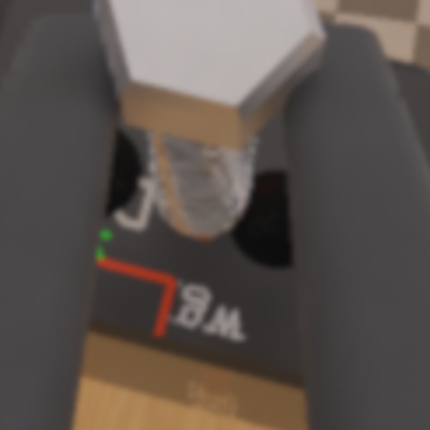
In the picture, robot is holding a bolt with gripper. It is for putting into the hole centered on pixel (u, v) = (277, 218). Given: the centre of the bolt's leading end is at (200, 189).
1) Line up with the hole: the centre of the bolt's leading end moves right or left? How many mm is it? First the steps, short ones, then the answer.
Tip at (200, 189), hole at (277, 218)
Gap along the axis ≈ 7.7 mm
Pushed straight in, it lands at (199, 209)
Its miss has a component of 77.6 px left
Scale that way ≈ 11.56 px/mm
Offset = 77.6 / 11.56 = 6.7 mm
Answer: right, 6.7 mm
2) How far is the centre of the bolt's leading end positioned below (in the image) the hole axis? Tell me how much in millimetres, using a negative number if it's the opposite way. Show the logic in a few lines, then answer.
Tip at (200, 189), hole at (277, 218)
Gap along the axis ≈ 7.7 mm
Pushed straight in, it lands at (199, 209)
Its miss has a component of 9.3 px up in the image
Scale that way ≈ 11.62 px/mm
Offset = 9.3 / 11.62 = 0.8 mm
Answer: -0.8
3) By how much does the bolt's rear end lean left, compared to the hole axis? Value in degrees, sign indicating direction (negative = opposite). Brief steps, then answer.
Tip at (200, 189)
30 mm back along its center line: (204, 92)
If it were straight, that would be at (204, 92)
The difference has a component of 0.0 px right
At about 14.62 px/mm, that's 0.0 / 14.62 = 0.0 mm
Its rear end leans asin(0.0 / 30) = 0° that way
Answer: 0
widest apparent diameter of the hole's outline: 101 px
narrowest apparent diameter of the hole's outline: 98 px
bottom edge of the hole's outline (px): (278, 269)
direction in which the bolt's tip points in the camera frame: [0.00, 0.42, 0.91]
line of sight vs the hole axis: 12 degrees
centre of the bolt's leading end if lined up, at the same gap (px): (281, 199)
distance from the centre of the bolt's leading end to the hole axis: 6.8 mm
